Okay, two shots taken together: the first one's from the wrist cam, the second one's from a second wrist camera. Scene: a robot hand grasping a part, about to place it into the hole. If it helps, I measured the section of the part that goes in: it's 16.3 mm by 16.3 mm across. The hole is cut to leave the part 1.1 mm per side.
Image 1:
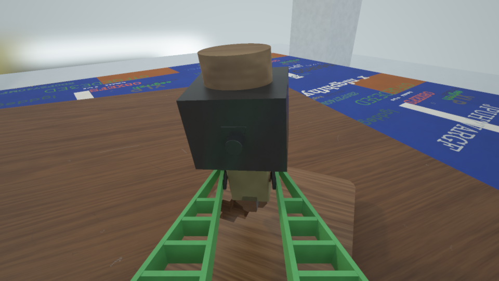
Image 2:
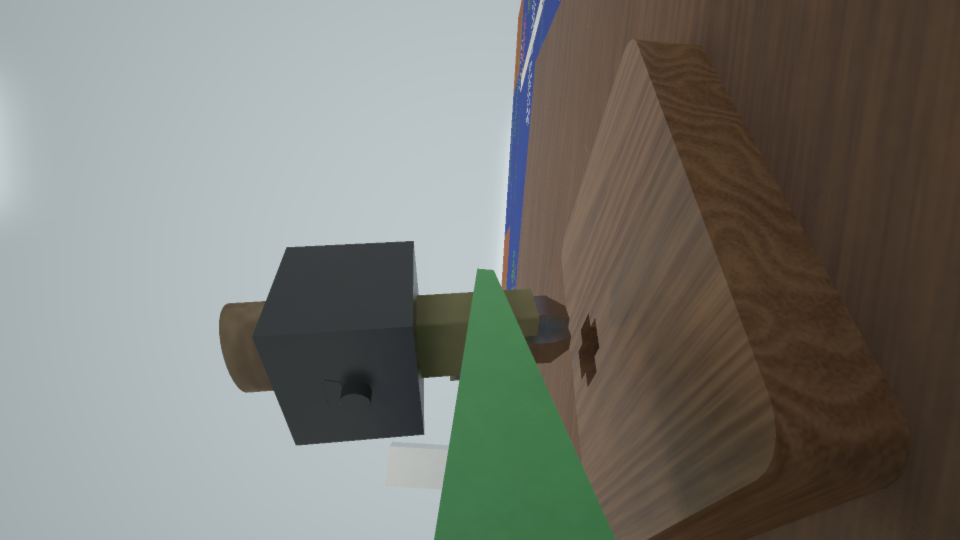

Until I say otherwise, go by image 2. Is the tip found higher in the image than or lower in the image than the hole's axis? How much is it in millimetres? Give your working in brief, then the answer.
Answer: Tip at [564, 327], hole at [588, 349]
Gap along the axis ≈ 9.5 mm
Pushed straight in, it lands at [601, 330]
Its miss has a component of 20.5 px toward the top of the picture
Scale that way ≈ 3.79 px/mm
Offset = 20.5 / 3.79 = 5.4 mm
Answer: Higher, 5.4 mm

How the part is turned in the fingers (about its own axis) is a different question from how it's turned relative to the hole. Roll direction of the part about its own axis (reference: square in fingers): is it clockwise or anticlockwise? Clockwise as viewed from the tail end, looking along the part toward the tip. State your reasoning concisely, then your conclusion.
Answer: Across its tip, its midline runs from [559, 313] to [570, 342]
Square in the fingers, that would run from [559, 315] to [570, 340]
So it's rolled about 9° clockwise
Answer: Clockwise

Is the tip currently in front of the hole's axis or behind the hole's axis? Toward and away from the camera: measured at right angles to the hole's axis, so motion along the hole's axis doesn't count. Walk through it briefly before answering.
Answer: Image 2: tip at [564, 327], hole at [588, 349]
Image 1: tip at [253, 203], hole at [233, 208]
Let g be the gap along the axis, d the offset away from image 2's camera, and s the offset downward in image 2
s ≈ -5.4 mm
In image 2 it looks 6.0 mm out along the axis: 0.96 g + 0.27 d + 0.01 s = 6.0
In image 1 it looks 10.6 mm across the axis (right is positive): -0.51 d - 0.86 s = 10.6
Solving: g = 9.6 mm, d = -11.7 mm
Answer: In front

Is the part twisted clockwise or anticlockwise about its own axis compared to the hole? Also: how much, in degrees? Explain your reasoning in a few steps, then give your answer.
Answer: Across its tip, its midline runs from [559, 313] to [570, 342]
Matched to the hole, that would run from [560, 310] to [569, 345]
So it's rolled about 13° anticlockwise
Answer: Anticlockwise, 13 deg

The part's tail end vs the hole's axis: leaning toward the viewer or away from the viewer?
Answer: Toward

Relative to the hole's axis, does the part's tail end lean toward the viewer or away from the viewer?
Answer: Toward

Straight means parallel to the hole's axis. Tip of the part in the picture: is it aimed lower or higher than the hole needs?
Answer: higher

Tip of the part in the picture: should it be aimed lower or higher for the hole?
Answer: lower

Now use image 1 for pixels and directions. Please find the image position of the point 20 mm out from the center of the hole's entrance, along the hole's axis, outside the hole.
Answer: [232, 180]

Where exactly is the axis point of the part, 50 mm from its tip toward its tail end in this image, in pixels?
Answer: [242, 122]

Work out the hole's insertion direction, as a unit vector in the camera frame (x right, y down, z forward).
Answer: [0.00, 0.88, 0.48]

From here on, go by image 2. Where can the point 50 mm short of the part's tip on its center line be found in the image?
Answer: [364, 340]

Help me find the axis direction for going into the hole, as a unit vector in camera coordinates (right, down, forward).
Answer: [1.00, 0.08, 0.04]

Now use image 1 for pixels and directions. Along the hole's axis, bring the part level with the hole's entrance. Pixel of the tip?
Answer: [253, 217]
